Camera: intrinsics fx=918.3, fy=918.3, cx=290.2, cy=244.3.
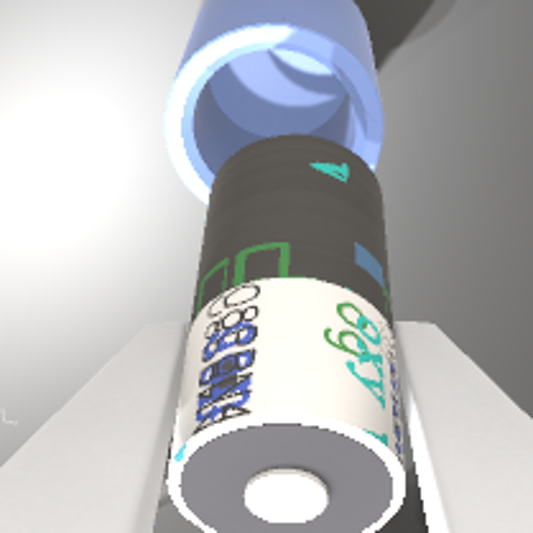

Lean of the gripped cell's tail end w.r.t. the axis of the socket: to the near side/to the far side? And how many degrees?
far side, 11 degrees
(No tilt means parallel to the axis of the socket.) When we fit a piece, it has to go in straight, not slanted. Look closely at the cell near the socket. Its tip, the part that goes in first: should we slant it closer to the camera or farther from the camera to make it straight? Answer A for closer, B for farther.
B
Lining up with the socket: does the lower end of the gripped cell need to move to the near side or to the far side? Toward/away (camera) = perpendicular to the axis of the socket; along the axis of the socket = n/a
near side
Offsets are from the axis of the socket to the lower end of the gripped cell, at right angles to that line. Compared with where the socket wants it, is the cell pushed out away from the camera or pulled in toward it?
Pushed out
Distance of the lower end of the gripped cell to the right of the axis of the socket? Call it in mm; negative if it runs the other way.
4.0
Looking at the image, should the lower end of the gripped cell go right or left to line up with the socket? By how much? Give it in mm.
left, 4.0 mm
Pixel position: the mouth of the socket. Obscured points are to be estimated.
(274,132)
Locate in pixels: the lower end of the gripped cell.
(295,204)
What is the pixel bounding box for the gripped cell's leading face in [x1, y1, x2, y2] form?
[209, 133, 382, 268]
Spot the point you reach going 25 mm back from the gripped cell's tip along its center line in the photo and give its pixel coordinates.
(291,325)
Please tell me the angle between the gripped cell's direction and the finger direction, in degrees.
19 degrees
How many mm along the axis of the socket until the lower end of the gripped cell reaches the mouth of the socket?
18.9 mm
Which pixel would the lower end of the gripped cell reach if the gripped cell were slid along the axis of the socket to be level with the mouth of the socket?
(297,151)
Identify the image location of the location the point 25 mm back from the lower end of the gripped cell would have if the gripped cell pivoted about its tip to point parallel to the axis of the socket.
(293,297)
